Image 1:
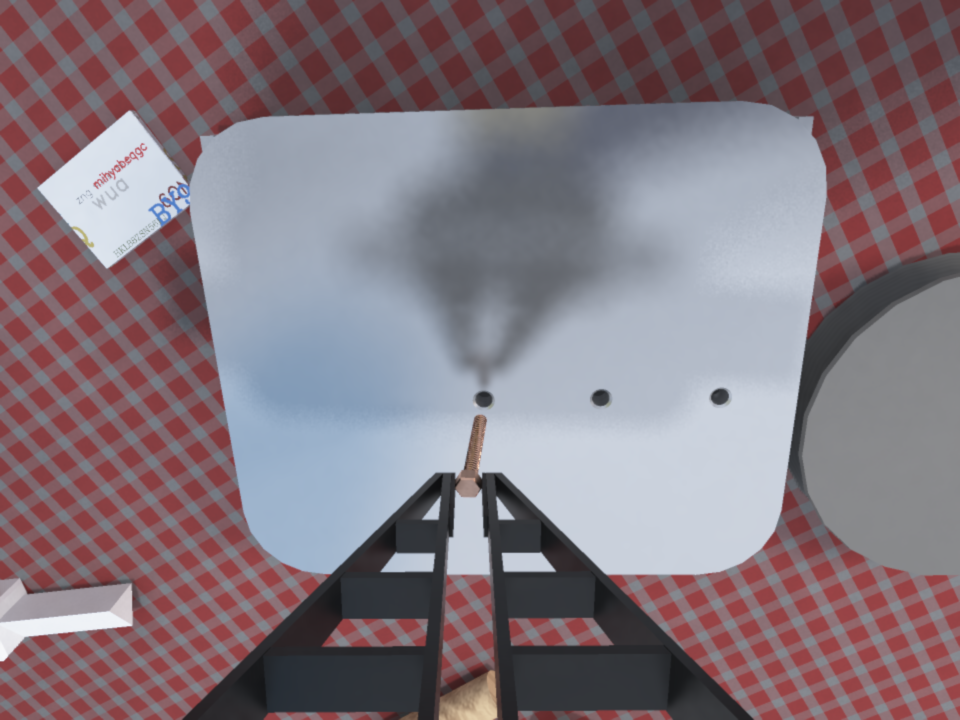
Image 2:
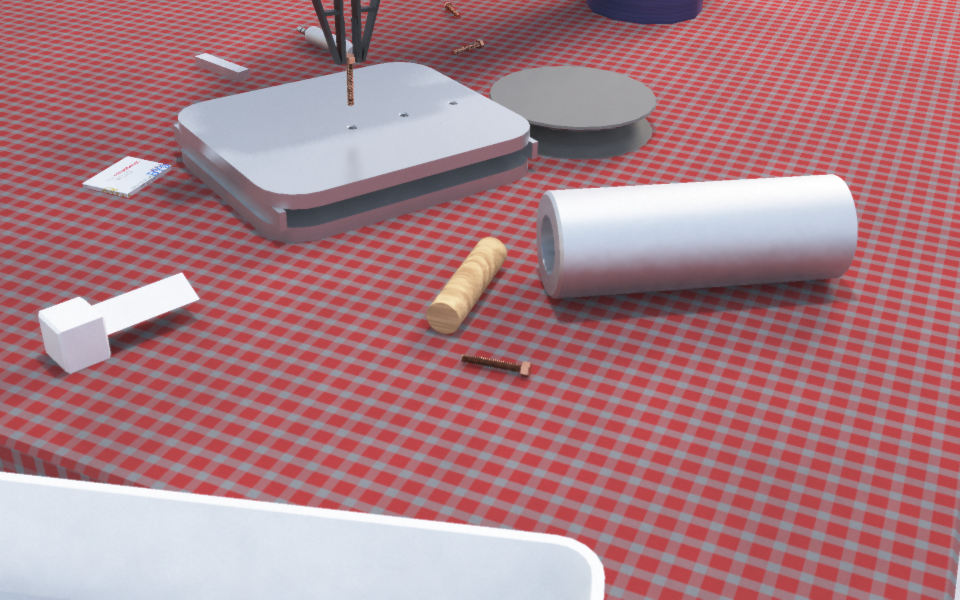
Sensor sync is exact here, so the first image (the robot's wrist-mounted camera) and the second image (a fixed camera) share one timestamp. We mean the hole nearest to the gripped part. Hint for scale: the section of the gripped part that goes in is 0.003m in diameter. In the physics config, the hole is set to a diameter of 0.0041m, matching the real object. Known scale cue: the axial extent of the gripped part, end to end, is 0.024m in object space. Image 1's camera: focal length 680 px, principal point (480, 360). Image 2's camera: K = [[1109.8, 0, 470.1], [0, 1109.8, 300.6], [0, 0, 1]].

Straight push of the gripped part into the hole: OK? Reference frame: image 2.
Not yet. Tilt the gripped part's rear end 8° away from the camera, pivoting on its tip. Then slide it straight in.
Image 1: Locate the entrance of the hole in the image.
(483, 400)
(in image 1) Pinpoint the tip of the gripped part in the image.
(480, 419)
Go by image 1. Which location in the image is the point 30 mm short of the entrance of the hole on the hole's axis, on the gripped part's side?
(477, 463)
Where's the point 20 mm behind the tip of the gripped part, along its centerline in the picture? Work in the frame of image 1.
(469, 475)
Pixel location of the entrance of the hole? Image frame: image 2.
(352, 127)
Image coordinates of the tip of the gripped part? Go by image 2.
(350, 104)
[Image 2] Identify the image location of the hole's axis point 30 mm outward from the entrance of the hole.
(349, 62)
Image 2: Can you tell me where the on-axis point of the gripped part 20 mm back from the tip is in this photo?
(349, 63)
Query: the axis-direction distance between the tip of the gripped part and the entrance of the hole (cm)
1.07 cm
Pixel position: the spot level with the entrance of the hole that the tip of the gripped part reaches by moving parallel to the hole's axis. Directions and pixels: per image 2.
(351, 127)
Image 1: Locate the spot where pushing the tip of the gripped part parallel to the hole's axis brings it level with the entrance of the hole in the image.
(482, 399)
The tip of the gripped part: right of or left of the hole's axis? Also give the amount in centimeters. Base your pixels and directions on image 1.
Left, 0.03 cm
